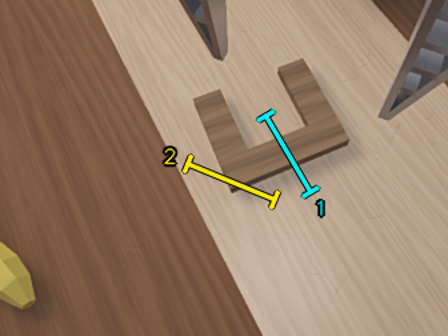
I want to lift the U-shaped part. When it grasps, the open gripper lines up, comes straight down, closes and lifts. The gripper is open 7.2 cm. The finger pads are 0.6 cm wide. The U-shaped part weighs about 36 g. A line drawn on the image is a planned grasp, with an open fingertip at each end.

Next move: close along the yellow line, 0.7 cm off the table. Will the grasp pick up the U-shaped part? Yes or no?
No
